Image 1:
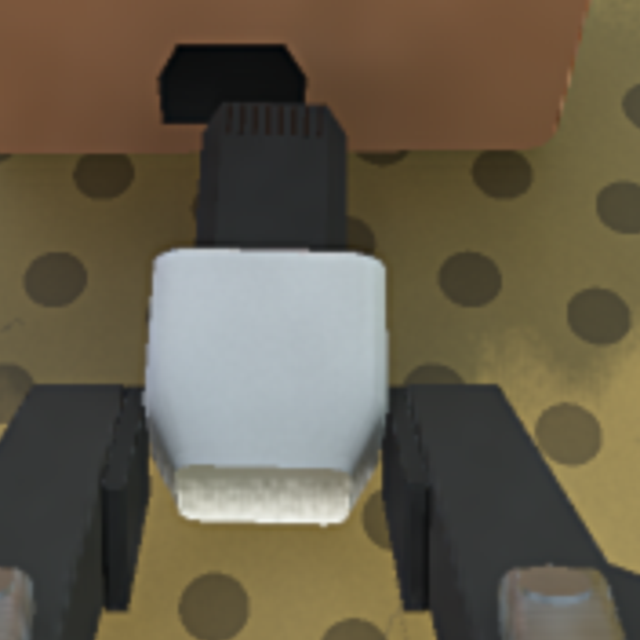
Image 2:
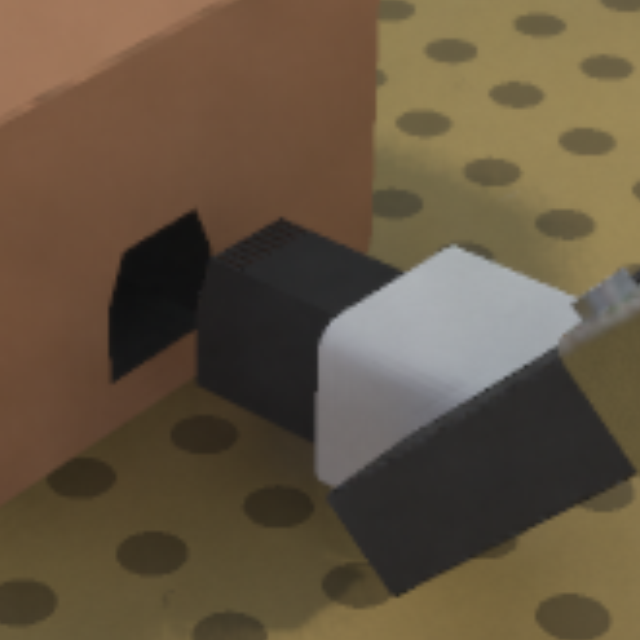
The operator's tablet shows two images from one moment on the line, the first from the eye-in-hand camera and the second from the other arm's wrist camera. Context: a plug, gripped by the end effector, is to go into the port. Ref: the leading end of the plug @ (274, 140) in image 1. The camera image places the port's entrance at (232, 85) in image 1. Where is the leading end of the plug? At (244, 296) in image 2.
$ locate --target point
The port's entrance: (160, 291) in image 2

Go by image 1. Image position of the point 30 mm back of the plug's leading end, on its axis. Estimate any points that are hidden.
(266, 409)

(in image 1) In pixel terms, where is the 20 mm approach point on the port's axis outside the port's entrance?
(231, 251)

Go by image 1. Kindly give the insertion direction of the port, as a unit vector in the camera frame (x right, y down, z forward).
[-0.01, -0.85, 0.52]

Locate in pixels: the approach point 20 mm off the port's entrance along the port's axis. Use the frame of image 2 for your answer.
(318, 362)

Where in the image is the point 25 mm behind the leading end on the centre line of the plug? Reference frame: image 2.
(443, 389)

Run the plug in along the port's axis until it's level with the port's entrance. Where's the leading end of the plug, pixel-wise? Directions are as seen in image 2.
(189, 271)

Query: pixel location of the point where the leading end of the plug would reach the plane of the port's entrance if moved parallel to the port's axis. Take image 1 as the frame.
(274, 83)

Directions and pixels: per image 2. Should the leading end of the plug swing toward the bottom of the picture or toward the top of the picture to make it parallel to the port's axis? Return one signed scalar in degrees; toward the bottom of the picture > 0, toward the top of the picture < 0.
+1

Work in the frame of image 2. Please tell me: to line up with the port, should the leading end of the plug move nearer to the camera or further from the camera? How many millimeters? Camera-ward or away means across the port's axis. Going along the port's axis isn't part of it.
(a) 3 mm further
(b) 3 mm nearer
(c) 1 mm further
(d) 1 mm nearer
b

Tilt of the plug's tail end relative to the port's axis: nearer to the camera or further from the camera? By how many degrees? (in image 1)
0 degrees
